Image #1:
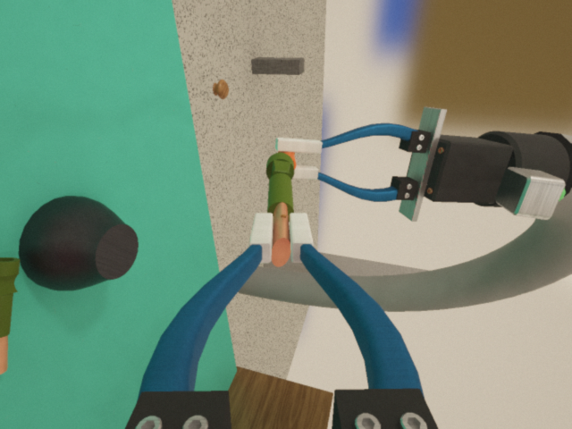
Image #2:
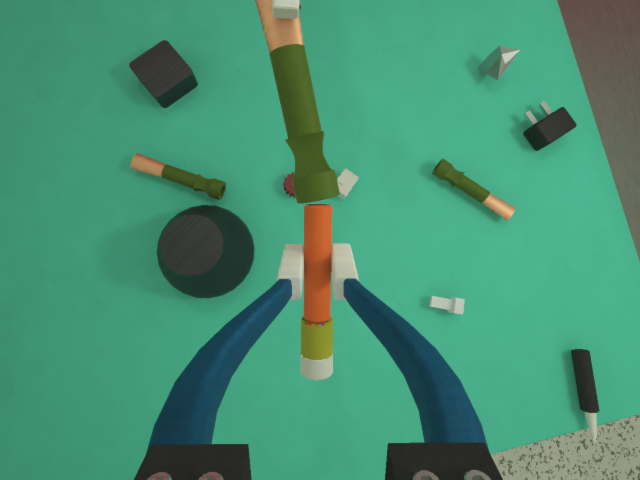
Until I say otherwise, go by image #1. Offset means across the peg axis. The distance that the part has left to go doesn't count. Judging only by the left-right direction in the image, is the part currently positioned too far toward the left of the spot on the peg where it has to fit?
Yes

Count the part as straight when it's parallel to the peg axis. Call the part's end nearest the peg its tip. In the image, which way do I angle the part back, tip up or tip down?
Tip down

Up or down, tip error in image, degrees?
Up 13°

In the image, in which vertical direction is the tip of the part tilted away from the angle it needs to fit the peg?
Up

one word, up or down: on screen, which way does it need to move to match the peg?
down

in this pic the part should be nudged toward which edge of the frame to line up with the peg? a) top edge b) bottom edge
b

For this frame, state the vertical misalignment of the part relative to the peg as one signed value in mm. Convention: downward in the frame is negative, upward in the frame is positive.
+0.7 mm
